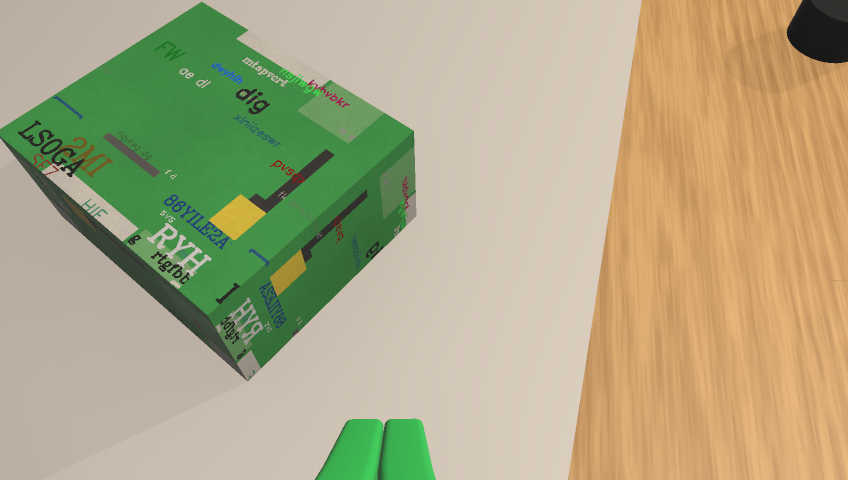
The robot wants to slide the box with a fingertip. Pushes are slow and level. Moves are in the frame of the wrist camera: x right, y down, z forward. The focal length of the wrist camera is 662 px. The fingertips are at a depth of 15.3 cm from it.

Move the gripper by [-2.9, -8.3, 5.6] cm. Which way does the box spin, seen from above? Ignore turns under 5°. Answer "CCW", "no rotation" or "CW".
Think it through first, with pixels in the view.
The push goes from [384, 462] to [301, 140].
In the view, it goes mostly up.
The center of mass is at [223, 177]. Projected to the push's height, it's at [220, 171].
The push's line passes right of the center of mass.
Pushing up, right of the center of mass, turns it counterclockwise.
Answer: CCW

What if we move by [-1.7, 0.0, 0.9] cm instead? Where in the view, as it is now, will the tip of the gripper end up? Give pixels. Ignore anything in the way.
[317, 451]
